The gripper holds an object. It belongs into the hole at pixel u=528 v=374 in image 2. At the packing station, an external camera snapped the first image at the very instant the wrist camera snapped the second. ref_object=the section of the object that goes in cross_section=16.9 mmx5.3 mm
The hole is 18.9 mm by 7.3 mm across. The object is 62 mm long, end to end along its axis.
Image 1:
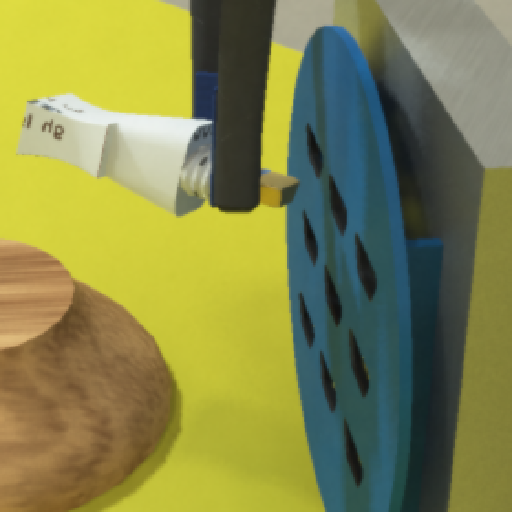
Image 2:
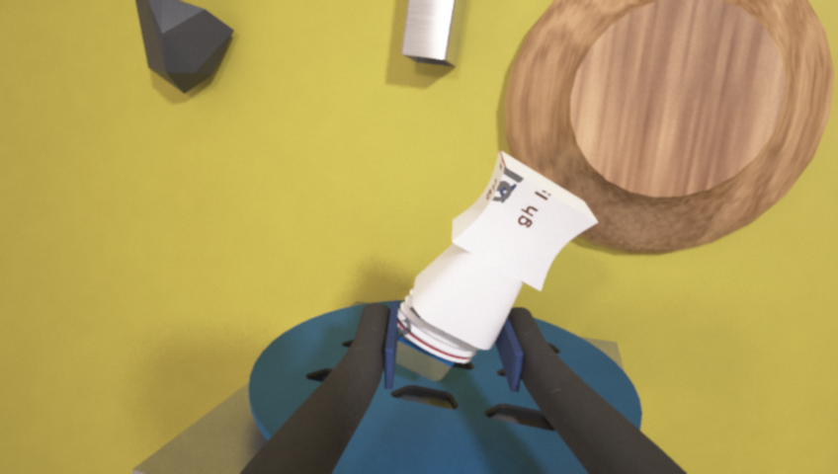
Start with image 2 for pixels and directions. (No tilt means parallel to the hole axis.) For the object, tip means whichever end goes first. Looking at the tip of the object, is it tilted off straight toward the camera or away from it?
Away

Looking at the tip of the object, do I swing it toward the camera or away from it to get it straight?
Toward

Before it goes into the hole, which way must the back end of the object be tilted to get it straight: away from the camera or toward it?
The back end must be tilted 11° away from the camera.

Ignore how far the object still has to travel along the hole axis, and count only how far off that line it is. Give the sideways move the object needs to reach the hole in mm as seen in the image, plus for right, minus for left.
+34.9 mm

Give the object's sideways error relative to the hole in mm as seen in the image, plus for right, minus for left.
-34.9 mm

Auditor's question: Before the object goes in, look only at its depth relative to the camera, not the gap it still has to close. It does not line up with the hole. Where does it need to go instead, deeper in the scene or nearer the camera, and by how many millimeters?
Deeper in the scene, 25.5 mm

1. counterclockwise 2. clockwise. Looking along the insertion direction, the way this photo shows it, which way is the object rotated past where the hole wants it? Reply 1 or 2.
1

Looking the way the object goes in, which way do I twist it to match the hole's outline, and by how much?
Clockwise, 17°

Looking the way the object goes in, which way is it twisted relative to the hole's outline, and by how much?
Counterclockwise, 17°

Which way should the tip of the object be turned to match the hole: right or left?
Right

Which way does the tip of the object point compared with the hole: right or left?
Left

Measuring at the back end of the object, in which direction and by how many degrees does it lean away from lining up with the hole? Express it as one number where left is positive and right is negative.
-29°
